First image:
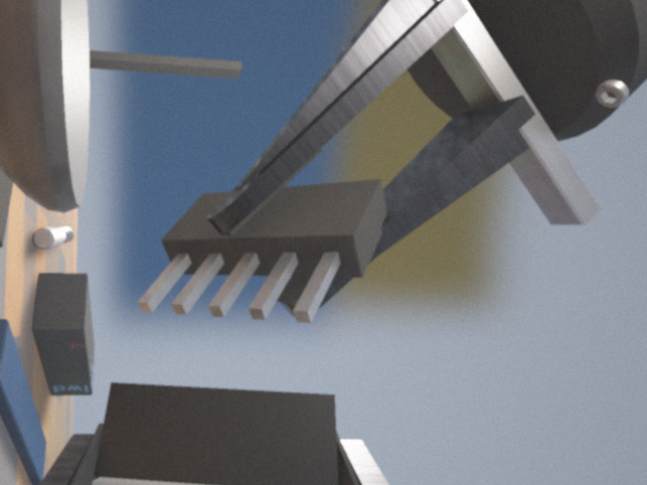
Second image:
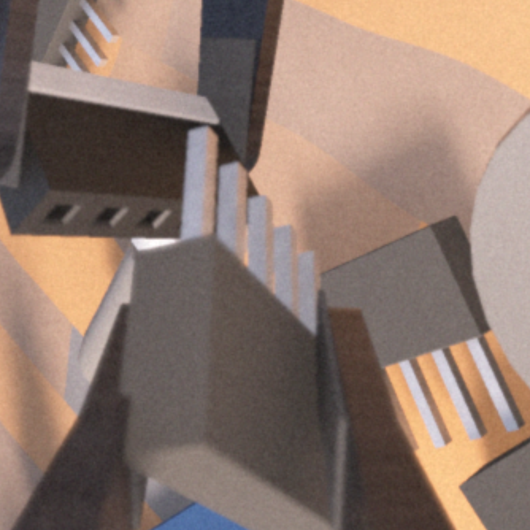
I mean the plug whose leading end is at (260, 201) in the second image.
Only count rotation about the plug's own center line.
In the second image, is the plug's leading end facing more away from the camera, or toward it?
Away

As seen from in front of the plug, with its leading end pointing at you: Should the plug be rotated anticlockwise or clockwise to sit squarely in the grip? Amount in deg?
Anticlockwise, 26 deg
